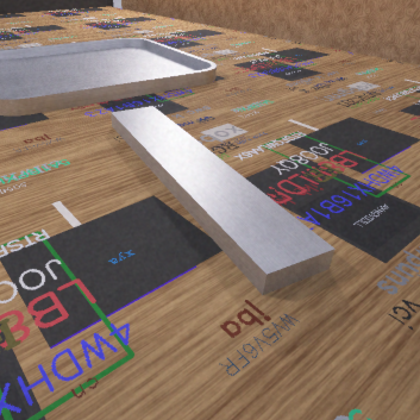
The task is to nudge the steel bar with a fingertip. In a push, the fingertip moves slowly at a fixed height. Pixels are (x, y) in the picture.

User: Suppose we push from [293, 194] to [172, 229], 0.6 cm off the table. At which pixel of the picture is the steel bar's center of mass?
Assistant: [189, 168]

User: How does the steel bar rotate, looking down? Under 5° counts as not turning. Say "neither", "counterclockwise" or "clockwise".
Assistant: clockwise
